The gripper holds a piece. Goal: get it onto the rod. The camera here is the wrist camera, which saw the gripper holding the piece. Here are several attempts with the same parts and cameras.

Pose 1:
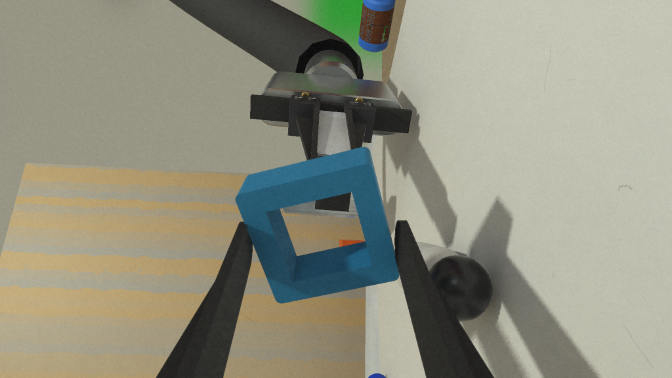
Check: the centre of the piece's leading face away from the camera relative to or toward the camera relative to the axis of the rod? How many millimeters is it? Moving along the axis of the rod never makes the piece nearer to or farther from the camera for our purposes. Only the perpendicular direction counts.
Toward, 7.7 mm
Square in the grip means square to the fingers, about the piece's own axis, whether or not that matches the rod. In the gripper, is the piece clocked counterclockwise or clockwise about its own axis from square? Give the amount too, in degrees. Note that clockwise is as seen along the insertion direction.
Counterclockwise, 15°
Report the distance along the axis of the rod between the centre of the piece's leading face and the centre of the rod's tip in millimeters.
30.0 mm

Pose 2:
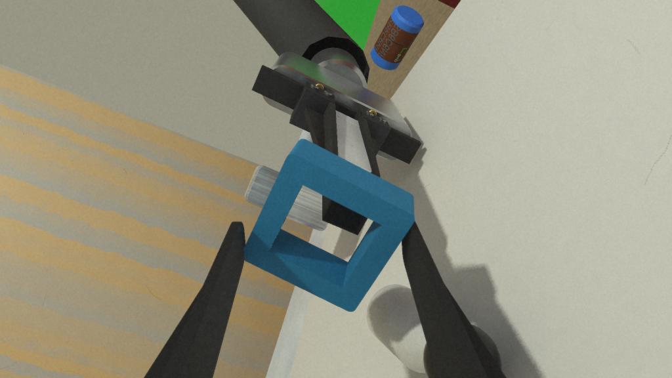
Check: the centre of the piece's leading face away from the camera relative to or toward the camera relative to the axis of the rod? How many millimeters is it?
Toward, 2.1 mm
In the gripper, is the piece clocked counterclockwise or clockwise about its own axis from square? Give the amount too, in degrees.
Clockwise, 26°
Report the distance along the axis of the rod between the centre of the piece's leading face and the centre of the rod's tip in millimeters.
4.4 mm

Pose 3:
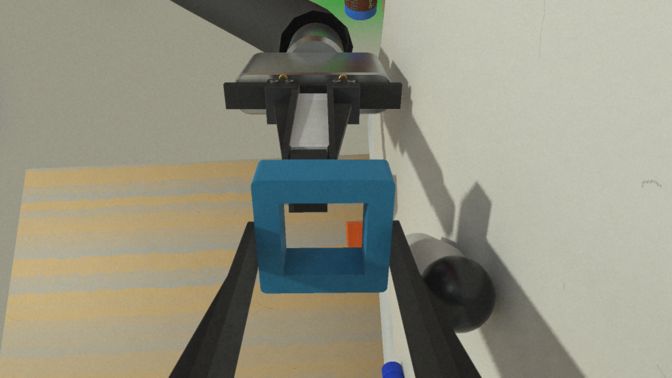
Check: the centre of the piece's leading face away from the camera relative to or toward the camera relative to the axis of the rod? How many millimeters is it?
0.0 mm
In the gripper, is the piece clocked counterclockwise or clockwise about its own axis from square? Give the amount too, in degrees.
0°
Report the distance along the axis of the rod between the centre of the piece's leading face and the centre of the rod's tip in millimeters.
11.1 mm

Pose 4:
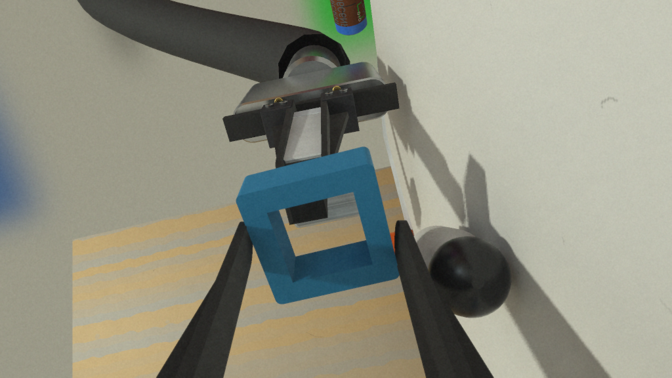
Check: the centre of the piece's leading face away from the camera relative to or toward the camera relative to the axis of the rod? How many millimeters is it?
Toward, 0.9 mm
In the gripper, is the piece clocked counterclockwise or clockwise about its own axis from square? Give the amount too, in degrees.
Counterclockwise, 15°
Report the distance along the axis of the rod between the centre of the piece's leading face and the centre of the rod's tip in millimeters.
8.0 mm

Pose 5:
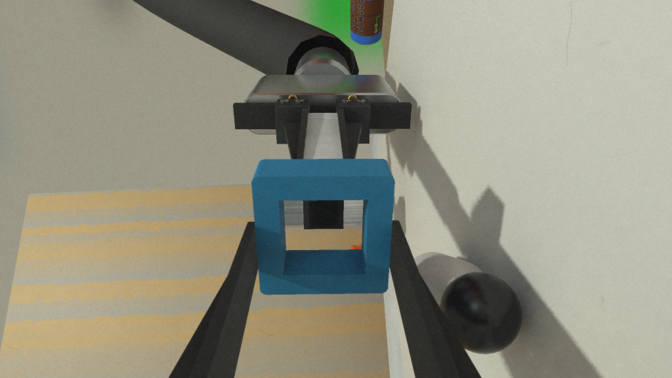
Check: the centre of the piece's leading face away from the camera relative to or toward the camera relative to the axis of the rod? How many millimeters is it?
Toward, 1.9 mm
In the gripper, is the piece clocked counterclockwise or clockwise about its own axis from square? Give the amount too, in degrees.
0°
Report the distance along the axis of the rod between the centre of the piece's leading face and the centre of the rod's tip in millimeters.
5.3 mm

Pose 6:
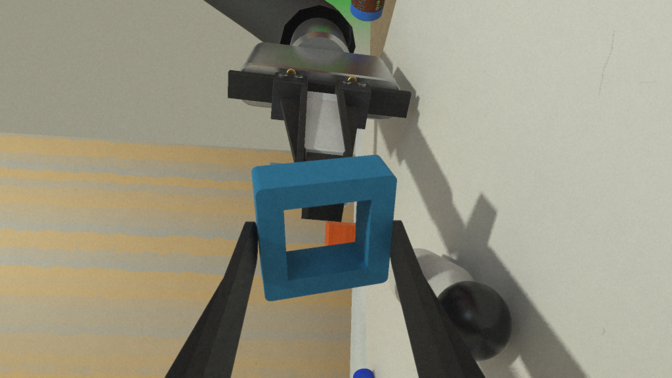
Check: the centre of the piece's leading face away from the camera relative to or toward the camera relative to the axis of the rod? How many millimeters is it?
Away, 0.8 mm
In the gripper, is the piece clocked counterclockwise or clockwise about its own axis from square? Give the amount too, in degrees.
0°
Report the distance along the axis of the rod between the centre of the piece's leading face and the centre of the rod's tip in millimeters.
4.3 mm

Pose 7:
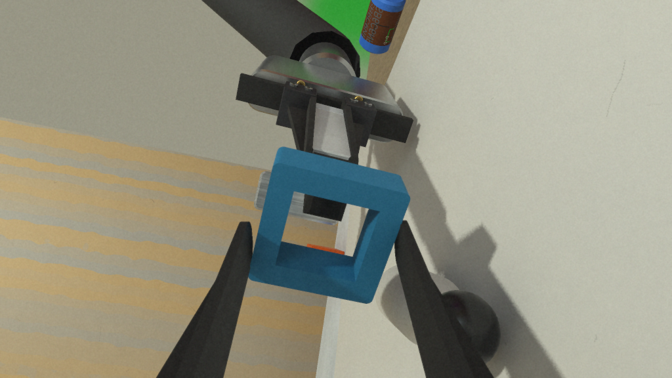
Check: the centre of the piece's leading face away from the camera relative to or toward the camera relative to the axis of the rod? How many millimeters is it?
Away, 1.9 mm
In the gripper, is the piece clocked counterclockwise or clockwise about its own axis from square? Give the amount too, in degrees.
Clockwise, 15°
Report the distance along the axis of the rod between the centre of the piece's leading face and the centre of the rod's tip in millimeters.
6.2 mm

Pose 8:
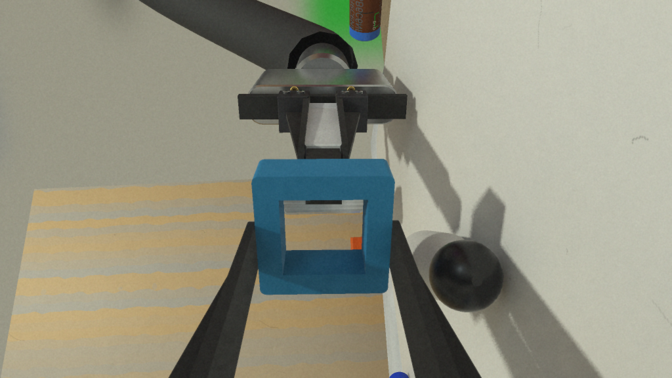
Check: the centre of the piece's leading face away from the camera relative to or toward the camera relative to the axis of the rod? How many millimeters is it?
0.0 mm
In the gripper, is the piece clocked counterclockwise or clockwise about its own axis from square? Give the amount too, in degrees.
0°
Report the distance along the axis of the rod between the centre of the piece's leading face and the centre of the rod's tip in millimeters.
20.4 mm
